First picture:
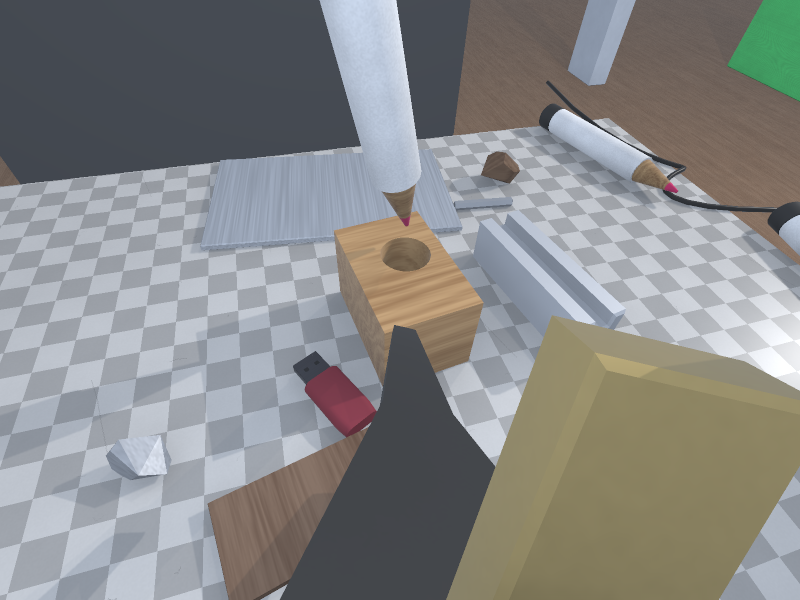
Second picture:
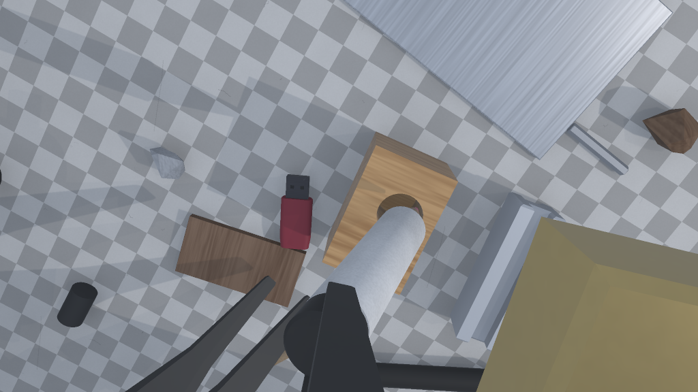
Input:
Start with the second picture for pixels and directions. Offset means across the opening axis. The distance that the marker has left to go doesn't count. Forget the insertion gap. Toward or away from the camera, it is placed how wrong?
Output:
Too much toward the camera

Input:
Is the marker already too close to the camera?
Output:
Yes

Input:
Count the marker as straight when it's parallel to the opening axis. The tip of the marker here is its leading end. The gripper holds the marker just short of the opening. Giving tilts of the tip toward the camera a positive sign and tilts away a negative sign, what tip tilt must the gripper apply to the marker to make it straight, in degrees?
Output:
+3.5°

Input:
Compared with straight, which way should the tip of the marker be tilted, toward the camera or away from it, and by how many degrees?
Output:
Toward the camera, 3.5°

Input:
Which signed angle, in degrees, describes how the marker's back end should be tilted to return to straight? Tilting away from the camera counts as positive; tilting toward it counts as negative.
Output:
+3.5°

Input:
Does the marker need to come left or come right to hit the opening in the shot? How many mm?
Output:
Left, 7.7 mm

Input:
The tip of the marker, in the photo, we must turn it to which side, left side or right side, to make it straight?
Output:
left

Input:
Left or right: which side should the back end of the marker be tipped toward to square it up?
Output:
Right
